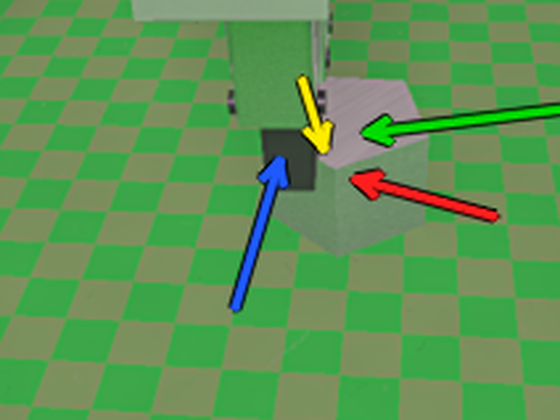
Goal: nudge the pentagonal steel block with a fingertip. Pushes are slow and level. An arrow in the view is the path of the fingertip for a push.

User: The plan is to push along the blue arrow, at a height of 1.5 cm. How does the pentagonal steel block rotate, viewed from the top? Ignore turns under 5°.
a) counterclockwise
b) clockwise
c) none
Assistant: b
